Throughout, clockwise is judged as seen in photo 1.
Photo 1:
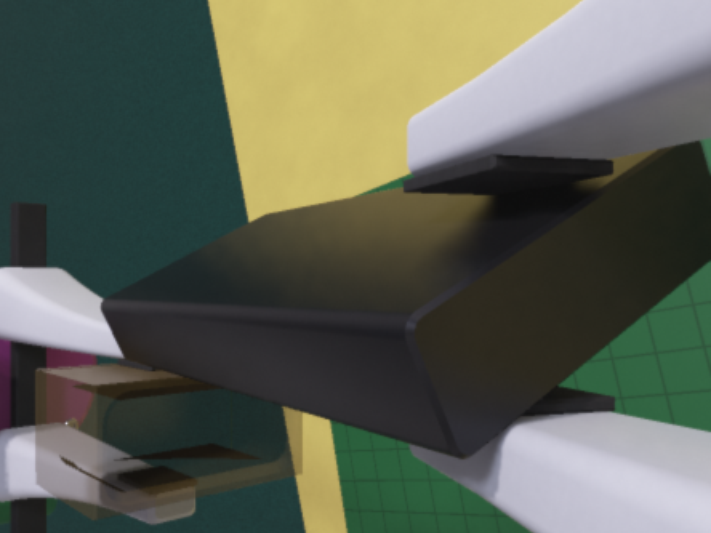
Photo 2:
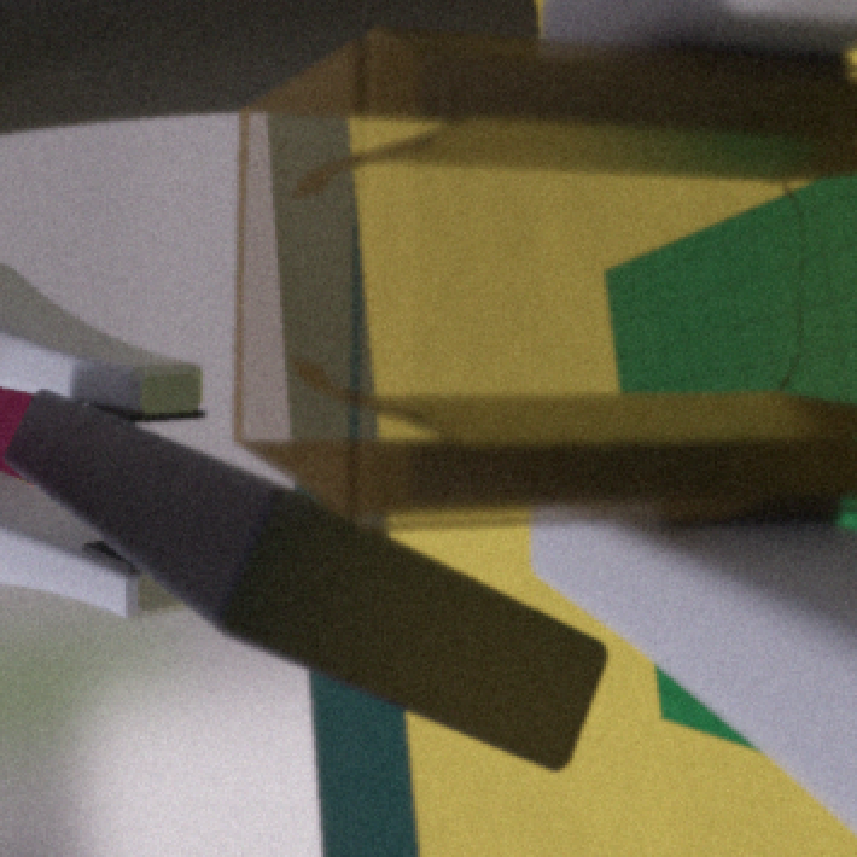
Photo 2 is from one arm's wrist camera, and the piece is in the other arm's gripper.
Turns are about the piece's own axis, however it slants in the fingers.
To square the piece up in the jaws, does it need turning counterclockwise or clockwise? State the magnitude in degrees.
clockwise, 26°
